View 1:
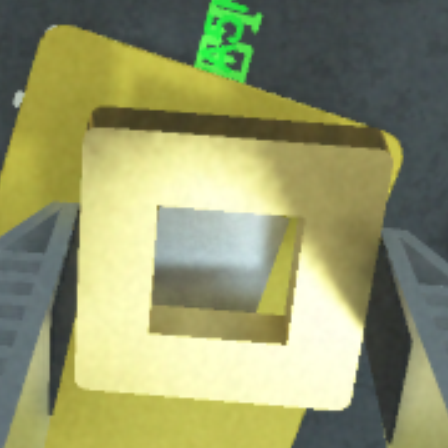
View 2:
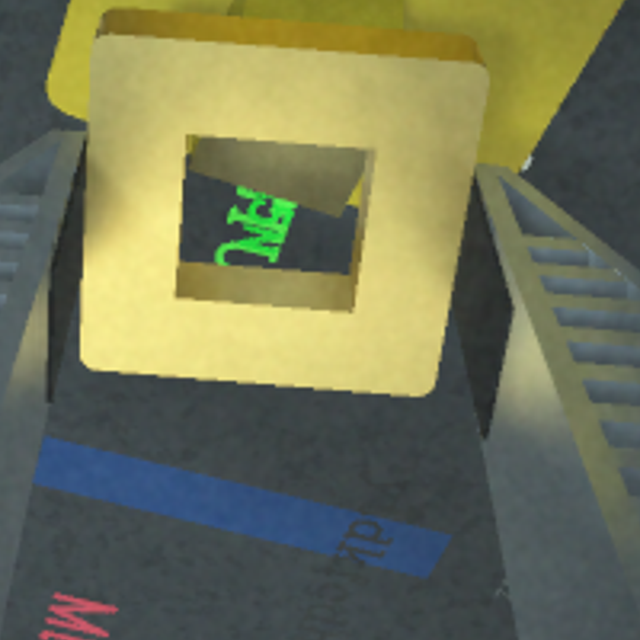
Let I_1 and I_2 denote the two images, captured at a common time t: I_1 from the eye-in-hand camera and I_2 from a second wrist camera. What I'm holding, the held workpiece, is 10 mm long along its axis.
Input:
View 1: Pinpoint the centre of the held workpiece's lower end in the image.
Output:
[224, 250]
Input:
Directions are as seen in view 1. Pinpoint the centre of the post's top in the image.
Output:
[209, 259]
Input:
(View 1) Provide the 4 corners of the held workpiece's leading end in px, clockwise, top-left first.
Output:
[90, 104], [387, 127], [343, 379], [80, 357]
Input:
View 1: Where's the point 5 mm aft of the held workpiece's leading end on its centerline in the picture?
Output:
[224, 263]
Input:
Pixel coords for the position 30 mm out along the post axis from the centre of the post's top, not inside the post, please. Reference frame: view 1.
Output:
[223, 308]
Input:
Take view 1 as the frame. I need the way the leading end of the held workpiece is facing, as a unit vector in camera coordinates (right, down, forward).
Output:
[0.05, -0.48, 0.87]
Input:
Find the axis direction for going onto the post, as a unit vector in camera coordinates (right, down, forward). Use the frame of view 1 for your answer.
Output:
[-0.02, -0.28, 0.96]
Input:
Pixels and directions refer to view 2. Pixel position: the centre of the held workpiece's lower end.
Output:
[272, 191]
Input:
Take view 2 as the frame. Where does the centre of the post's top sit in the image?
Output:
[291, 133]
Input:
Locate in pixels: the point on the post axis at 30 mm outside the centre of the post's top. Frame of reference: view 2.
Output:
[274, 290]
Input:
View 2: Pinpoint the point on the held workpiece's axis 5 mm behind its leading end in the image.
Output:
[272, 209]
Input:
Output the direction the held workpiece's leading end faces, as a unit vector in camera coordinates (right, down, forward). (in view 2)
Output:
[0.05, -0.48, 0.87]
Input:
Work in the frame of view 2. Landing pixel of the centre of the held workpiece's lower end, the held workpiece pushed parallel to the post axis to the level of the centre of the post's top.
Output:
[276, 153]
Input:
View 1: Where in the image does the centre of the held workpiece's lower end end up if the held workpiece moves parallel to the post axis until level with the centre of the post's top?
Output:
[220, 239]
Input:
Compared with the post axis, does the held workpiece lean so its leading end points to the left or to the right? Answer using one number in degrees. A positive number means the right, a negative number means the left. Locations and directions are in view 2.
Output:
-3
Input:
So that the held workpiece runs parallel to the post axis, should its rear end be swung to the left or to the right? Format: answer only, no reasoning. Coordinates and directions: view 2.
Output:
left
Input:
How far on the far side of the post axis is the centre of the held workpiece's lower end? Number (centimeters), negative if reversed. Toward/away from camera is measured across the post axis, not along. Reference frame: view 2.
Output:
0.36
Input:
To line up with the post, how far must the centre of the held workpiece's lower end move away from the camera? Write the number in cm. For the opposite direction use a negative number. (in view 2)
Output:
-0.36
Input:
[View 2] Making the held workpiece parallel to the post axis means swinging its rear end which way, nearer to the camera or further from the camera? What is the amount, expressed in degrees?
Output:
13° further
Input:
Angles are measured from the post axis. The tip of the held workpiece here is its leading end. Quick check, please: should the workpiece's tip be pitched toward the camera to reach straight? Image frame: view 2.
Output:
Yes
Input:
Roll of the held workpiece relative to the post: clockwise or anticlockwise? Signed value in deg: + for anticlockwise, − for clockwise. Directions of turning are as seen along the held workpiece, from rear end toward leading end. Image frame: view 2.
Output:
14
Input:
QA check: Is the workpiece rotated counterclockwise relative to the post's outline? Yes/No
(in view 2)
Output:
Yes
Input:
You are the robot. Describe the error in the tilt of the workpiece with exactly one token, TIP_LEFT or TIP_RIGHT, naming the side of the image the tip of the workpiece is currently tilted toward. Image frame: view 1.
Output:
TIP_RIGHT
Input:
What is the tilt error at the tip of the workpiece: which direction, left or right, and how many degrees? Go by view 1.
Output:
Right, 4°
